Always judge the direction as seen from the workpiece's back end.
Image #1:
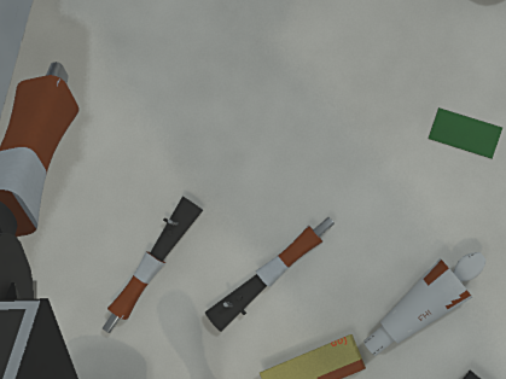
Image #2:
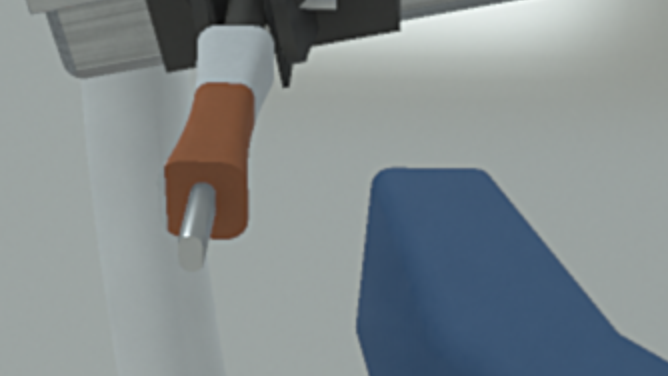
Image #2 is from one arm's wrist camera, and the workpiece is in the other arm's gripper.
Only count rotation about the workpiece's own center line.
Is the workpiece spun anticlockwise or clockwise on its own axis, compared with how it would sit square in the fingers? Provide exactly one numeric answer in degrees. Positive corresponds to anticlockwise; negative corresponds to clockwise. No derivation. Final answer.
12
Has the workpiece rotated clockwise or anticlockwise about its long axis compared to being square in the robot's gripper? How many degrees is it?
anticlockwise, 12 degrees
